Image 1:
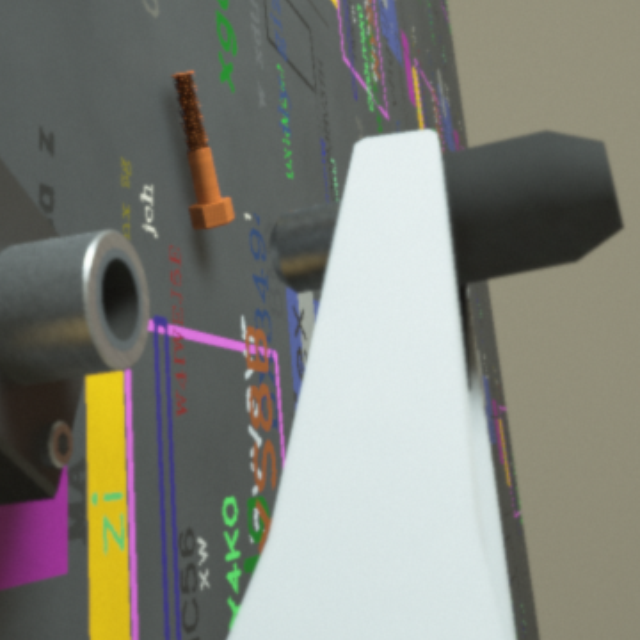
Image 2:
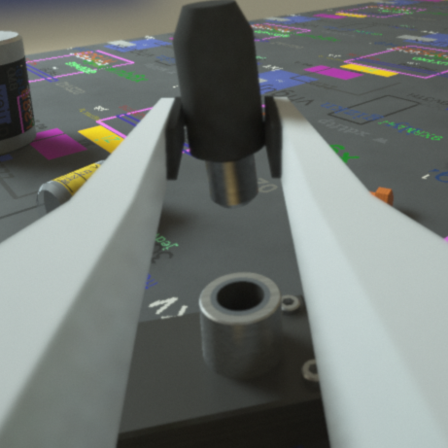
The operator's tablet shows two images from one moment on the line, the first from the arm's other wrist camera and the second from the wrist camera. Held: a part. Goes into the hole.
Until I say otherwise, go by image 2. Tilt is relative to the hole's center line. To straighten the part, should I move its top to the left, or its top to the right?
Top to the right

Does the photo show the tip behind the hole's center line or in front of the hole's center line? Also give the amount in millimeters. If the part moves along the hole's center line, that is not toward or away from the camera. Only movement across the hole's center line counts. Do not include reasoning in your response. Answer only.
3.8 mm behind

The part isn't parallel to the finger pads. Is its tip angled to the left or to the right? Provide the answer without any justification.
Right

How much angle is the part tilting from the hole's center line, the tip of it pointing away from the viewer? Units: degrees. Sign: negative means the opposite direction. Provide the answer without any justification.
0

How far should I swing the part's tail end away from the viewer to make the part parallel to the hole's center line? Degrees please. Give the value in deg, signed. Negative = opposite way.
0
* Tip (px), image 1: [280, 255]
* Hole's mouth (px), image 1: [120, 299]
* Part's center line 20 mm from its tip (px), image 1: [416, 226]
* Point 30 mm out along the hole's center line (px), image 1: [323, 267]
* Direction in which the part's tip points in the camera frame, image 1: [-0.95, 0.23, 0.21]
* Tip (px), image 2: [235, 200]
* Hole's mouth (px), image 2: [240, 295]
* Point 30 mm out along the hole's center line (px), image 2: [234, 181]
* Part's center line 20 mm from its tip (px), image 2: [224, 121]
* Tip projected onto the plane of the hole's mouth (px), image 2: [240, 286]
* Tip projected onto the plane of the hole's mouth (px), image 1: [126, 279]
